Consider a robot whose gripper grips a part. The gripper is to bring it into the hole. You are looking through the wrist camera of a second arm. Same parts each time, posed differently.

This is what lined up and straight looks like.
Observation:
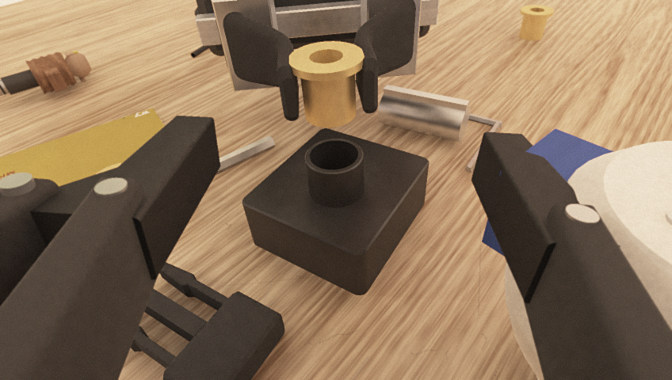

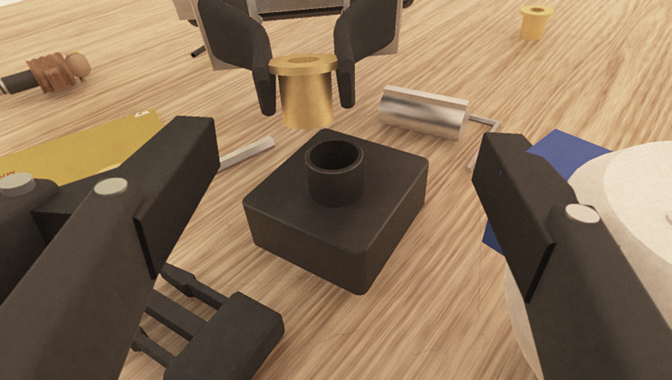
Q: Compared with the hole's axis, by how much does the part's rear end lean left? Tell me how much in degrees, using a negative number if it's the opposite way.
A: -2
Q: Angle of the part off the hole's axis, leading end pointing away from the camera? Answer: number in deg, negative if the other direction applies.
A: -13
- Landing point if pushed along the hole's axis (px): (312, 156)
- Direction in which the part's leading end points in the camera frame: [0.05, 0.89, 0.46]
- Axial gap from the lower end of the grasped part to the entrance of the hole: 13 mm

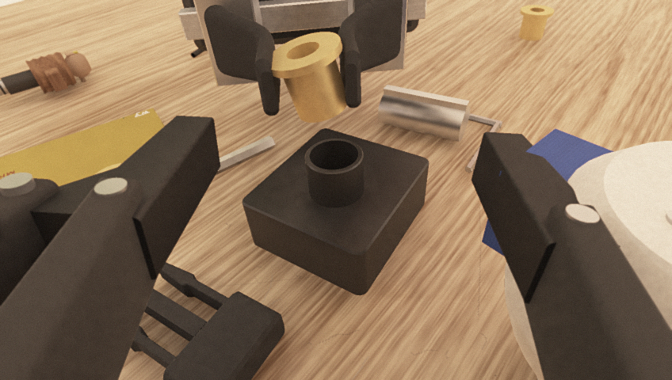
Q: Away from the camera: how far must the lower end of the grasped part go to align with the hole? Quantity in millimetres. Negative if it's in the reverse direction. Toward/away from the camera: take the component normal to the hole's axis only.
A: 1
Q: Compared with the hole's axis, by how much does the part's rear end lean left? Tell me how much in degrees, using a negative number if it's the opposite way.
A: 13
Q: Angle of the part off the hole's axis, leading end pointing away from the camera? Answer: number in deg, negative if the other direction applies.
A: 0
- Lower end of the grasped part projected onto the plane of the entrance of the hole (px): (327, 156)
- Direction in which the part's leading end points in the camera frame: [0.28, 0.72, 0.64]
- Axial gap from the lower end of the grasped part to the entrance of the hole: 17 mm

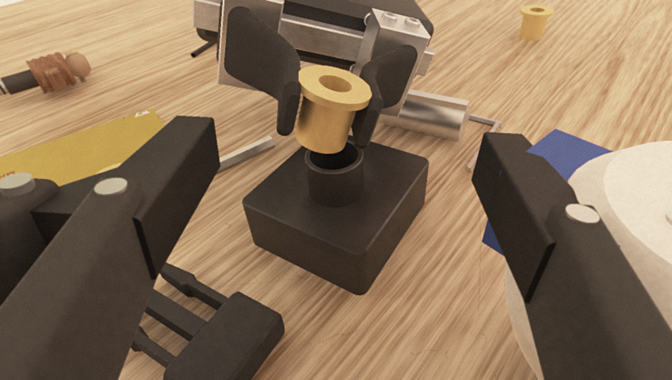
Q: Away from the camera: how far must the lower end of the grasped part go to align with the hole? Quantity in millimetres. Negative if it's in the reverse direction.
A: 5
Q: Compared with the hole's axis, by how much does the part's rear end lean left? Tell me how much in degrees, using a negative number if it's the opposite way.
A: -18
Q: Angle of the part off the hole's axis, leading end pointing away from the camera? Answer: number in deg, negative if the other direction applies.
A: 0
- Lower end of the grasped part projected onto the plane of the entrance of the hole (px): (323, 165)
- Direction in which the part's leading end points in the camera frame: [-0.25, 0.75, 0.62]
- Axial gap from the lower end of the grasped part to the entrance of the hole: 10 mm

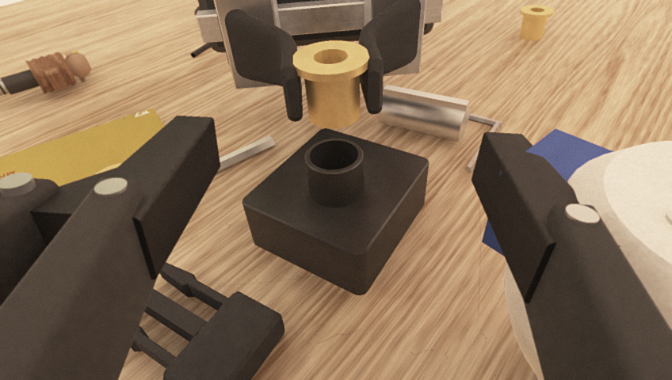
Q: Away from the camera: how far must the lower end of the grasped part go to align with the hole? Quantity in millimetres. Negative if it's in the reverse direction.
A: 1
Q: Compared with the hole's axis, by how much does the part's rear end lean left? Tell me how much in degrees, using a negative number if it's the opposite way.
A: 0
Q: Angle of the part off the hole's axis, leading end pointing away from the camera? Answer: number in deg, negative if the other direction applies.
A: 1
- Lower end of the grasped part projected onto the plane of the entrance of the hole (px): (337, 156)
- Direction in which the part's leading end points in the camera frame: [0.06, 0.74, 0.67]
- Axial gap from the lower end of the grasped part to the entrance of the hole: 15 mm

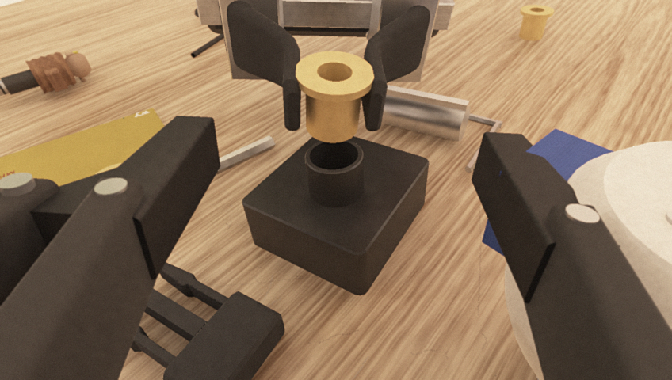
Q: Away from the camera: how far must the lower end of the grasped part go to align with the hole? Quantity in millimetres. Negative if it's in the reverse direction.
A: 4
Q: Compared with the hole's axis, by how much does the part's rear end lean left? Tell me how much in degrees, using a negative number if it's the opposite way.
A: -6
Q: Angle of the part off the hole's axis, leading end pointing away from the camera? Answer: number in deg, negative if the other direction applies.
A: 7
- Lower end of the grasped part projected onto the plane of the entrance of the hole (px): (334, 163)
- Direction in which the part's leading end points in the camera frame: [-0.05, 0.68, 0.74]
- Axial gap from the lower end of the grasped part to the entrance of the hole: 13 mm

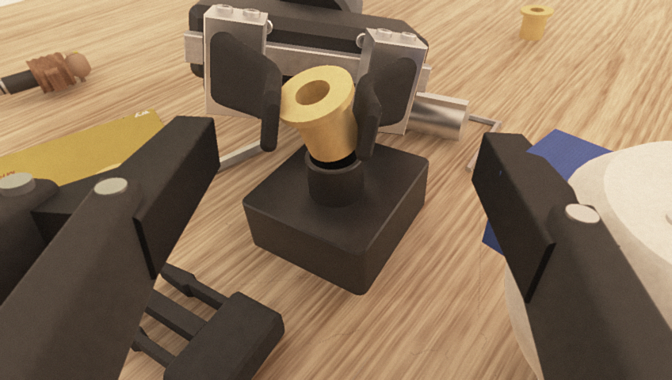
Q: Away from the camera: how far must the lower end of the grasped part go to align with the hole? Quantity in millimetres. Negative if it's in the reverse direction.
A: 10
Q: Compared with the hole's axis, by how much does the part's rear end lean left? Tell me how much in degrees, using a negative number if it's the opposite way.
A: 15
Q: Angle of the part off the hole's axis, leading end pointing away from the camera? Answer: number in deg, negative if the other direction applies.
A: 9
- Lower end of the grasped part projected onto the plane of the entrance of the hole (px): (337, 176)
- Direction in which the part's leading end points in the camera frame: [0.30, 0.60, 0.74]
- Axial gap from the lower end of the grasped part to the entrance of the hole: 12 mm

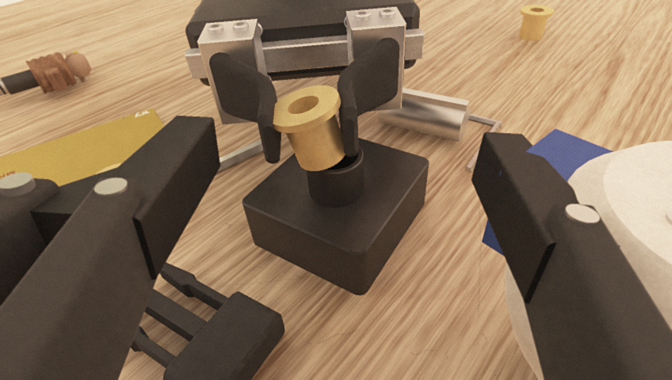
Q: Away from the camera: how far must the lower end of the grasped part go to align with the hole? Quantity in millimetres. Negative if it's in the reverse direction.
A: 5
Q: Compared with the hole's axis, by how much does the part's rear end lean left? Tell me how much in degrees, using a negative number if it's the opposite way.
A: 13
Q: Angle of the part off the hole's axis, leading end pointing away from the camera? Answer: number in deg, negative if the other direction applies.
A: -2
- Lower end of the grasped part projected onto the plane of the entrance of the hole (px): (323, 165)
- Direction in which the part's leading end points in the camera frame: [0.28, 0.73, 0.62]
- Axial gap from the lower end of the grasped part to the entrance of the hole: 4 mm
